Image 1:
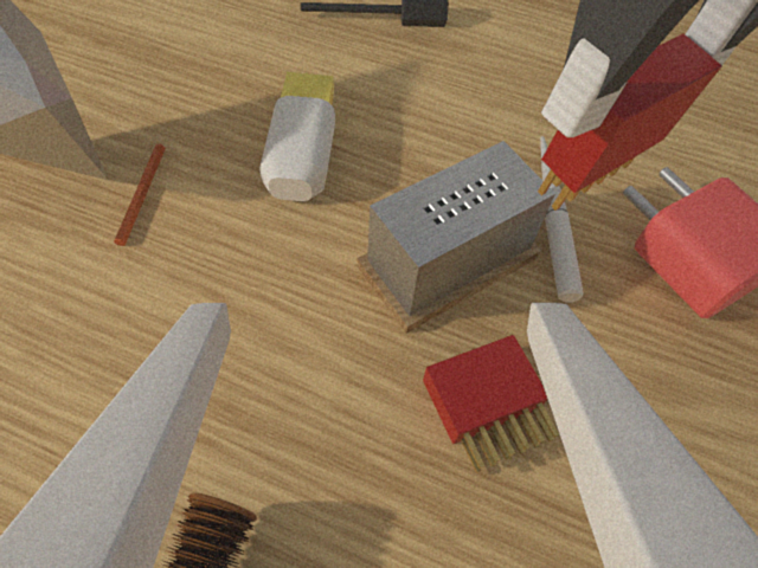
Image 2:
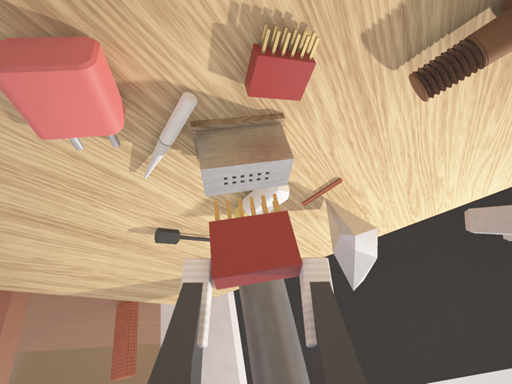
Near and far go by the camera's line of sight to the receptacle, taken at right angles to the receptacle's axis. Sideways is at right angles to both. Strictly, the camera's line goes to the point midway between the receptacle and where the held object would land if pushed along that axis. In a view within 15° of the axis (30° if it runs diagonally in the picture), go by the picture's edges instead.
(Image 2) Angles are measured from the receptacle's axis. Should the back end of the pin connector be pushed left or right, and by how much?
Right, 2°

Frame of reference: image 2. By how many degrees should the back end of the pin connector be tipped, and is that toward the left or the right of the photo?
2°, toward the right.

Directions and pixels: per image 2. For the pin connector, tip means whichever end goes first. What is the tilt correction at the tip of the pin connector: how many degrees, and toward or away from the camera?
5° toward the camera

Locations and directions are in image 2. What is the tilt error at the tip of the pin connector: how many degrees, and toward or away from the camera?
5° away from the camera

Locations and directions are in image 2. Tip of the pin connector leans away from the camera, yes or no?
Yes

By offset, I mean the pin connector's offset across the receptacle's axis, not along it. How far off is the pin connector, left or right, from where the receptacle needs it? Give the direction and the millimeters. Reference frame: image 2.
3.1 mm left

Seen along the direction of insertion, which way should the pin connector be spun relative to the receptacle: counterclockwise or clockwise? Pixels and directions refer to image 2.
It should be spun clockwise.

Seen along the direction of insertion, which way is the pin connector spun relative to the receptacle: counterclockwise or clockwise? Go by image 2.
It's spun counterclockwise.

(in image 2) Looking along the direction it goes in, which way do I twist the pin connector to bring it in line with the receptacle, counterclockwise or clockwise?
Twist it 3° clockwise.

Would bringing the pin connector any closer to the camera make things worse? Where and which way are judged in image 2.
Yes

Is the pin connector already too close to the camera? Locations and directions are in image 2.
Yes
